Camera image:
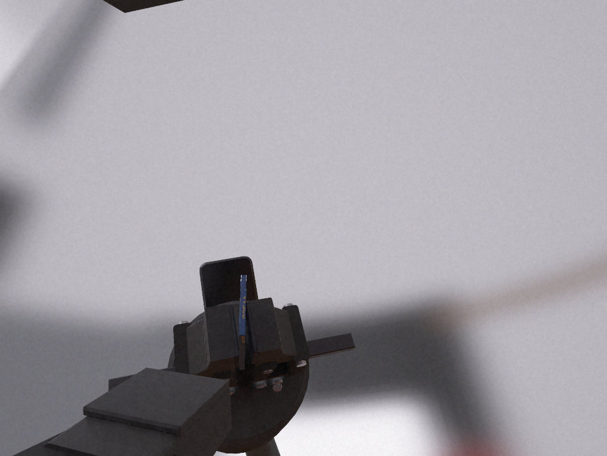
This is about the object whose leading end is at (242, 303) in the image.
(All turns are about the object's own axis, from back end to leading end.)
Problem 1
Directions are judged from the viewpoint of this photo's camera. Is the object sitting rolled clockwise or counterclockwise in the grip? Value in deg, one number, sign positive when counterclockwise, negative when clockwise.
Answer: -10

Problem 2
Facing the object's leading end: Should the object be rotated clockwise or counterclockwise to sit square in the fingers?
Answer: Counterclockwise
